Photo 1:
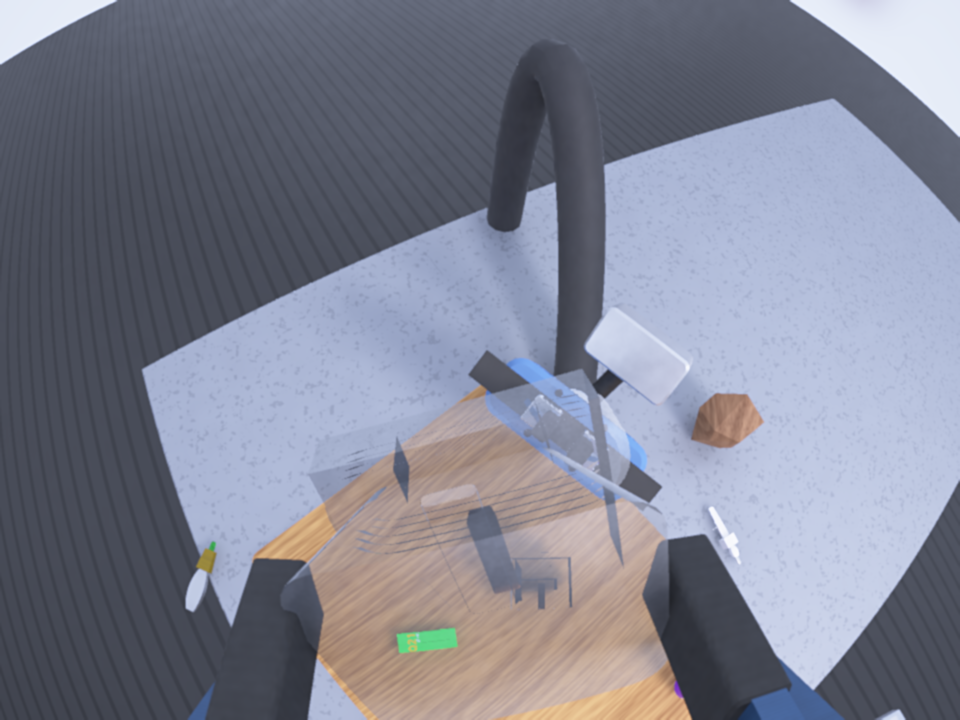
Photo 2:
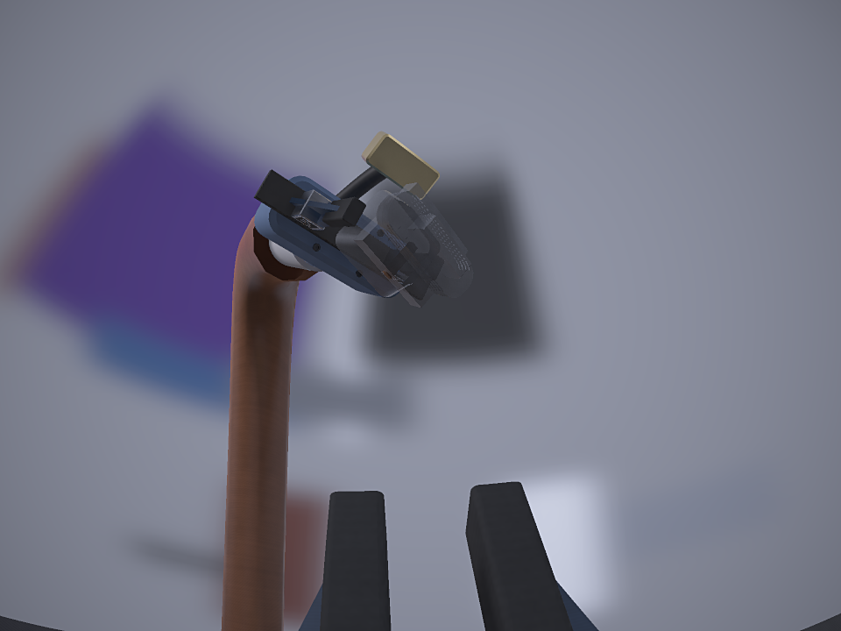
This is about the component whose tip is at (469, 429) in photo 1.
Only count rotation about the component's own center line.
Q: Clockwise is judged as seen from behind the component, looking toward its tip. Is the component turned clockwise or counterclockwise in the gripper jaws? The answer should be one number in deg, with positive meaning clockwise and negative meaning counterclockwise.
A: -15

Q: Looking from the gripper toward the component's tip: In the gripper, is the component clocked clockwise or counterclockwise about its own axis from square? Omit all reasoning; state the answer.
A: Counterclockwise
